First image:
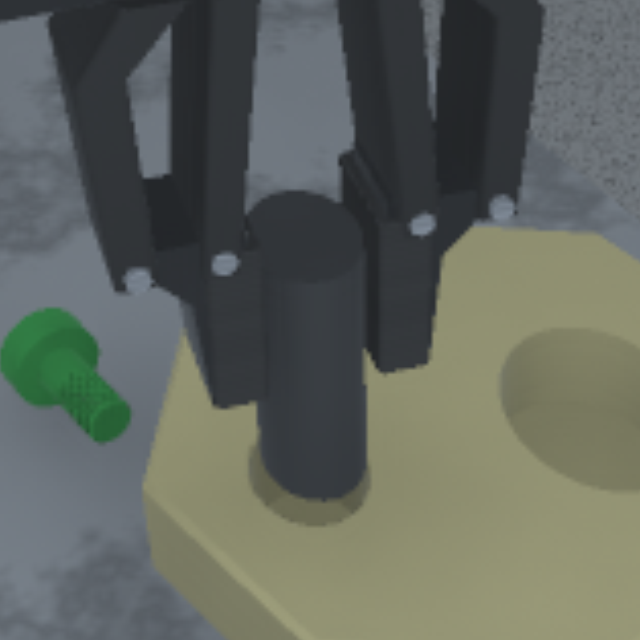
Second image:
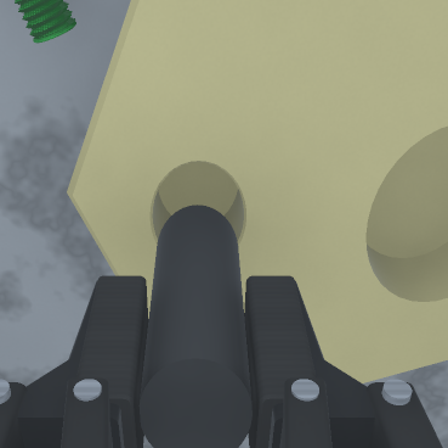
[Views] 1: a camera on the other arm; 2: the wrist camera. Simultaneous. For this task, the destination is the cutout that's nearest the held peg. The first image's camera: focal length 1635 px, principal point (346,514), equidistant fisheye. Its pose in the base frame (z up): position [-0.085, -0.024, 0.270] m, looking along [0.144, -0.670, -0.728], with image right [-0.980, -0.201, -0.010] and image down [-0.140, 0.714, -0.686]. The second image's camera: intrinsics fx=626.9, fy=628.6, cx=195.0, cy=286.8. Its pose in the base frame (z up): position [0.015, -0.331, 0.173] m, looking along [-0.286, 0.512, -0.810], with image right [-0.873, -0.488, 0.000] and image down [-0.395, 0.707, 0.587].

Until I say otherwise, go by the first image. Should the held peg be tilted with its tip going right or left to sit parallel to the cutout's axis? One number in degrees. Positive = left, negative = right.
1
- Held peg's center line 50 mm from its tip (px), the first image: (303,258)
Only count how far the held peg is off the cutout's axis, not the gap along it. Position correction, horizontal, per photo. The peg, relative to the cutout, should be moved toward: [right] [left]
Left
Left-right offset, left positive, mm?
-1 mm
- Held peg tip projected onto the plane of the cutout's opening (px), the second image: (197,234)
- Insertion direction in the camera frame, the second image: [0.00, -0.59, 0.81]
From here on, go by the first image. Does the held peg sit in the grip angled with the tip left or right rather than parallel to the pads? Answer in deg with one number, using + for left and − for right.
-1
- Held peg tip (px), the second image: (197,254)
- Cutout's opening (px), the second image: (198,219)
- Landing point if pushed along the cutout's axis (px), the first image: (314,485)
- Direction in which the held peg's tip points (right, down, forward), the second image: [0.01, -0.59, 0.81]
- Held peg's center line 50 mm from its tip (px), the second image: (195,394)
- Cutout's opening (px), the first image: (308,469)
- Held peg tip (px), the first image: (312,451)
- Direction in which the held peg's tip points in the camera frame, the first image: [0.02, 0.68, 0.73]
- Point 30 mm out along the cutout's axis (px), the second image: (198,284)
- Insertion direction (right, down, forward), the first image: [0.01, 0.69, 0.73]
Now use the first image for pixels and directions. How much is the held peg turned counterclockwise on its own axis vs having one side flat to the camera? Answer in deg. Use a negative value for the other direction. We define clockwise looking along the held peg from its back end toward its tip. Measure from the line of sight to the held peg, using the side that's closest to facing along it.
15
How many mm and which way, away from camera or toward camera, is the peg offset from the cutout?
5 mm toward the camera.
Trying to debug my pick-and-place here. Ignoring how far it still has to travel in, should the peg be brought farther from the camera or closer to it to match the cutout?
Farther
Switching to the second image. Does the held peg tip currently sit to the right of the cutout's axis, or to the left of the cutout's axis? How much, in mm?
0 mm
